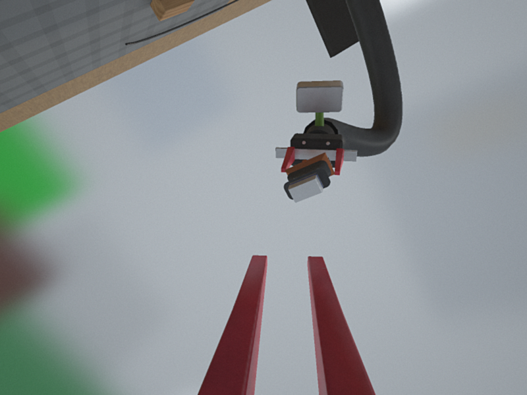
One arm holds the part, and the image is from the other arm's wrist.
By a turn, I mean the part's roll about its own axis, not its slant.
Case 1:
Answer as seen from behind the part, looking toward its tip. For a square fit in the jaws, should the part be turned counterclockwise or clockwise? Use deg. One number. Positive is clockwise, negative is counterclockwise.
-27
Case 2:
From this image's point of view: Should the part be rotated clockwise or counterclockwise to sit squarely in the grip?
Clockwise
